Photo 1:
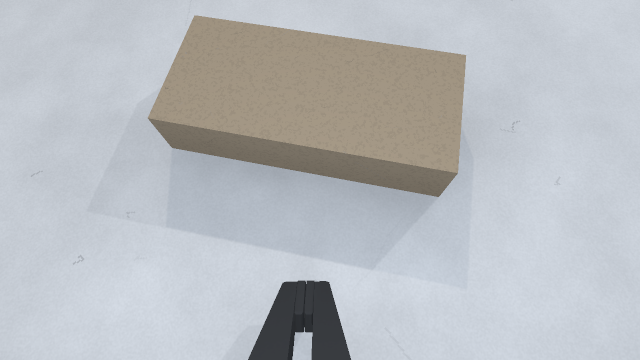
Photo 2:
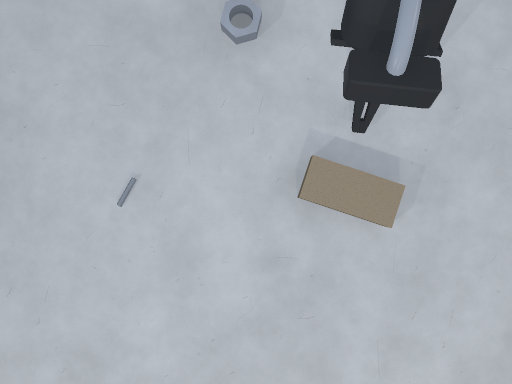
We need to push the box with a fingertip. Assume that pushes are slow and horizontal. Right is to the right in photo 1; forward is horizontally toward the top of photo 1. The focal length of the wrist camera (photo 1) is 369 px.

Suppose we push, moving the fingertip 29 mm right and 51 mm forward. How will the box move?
It slides, and turns counterclockwise by about 20° (seen from above).
